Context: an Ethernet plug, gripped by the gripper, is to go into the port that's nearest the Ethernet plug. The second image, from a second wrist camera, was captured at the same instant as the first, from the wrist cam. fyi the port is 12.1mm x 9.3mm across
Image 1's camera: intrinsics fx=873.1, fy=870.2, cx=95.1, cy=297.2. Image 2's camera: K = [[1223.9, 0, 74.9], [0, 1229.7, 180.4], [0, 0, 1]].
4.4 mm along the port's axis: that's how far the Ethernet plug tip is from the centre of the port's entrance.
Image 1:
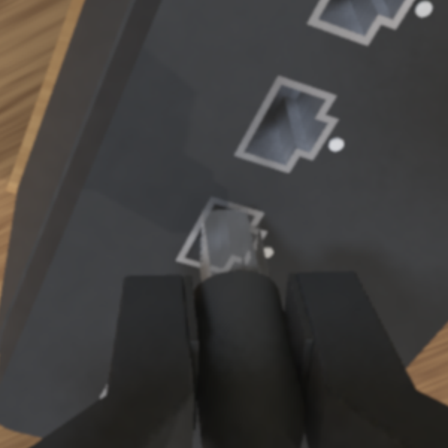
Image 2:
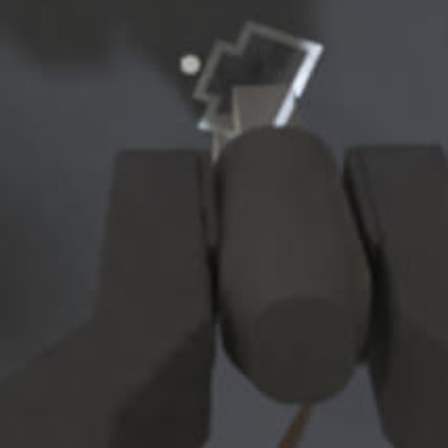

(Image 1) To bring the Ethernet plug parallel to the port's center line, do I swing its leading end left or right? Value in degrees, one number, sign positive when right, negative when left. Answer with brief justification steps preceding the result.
Leading end at (222, 237)
30 mm back along its center line: (245, 389)
If it were straight, that would be at (239, 383)
The difference has a component of 5.3 px right
At about 7.72 px/mm, that's 5.3 / 7.72 = 0.7 mm
Its back end leans asin(0.7 / 30) = 1° that way, so its leading end points left
=> 1
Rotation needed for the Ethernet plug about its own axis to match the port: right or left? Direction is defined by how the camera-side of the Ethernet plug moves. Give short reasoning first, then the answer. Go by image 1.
Across its leading end, its midline runs from (193, 238) to (250, 236)
Matched to the port, that would run from (196, 230) to (247, 244)
So it's rolled about 22° left
=> Right
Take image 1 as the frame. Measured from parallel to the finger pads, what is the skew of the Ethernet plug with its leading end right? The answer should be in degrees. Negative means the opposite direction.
-1
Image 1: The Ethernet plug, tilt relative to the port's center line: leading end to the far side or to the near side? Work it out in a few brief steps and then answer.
Leading end at (222, 237)
30 mm back along its center line: (245, 389)
If it were straight, that would be at (239, 383)
The difference has a component of 6.6 px to the far side
At about 4.95 px/mm, that's 6.6 / 4.95 = 1.3 mm
Its back end leans asin(1.3 / 30) = 2° that way, so its leading end points to the near side
=> Near side
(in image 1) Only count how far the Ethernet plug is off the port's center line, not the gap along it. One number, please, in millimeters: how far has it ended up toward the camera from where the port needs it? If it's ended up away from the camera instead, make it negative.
+3.5 mm
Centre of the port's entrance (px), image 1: (219, 237)
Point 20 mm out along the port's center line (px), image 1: (229, 324)
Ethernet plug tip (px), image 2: (262, 132)
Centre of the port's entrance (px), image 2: (259, 87)
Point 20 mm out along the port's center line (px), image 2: (279, 170)
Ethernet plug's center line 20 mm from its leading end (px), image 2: (277, 216)
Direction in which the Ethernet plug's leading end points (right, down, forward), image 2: [0.06, -0.45, 0.89]
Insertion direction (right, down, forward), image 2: [0.03, -0.48, 0.88]
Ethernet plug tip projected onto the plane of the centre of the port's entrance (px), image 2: (258, 115)
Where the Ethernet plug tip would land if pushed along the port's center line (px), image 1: (220, 219)
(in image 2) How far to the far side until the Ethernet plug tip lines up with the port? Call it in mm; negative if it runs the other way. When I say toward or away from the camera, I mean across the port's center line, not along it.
-3.5
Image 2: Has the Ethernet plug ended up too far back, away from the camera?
Yes
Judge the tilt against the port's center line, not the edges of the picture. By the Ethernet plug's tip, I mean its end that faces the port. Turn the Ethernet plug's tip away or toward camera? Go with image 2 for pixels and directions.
toward
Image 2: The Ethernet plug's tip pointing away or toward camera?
away
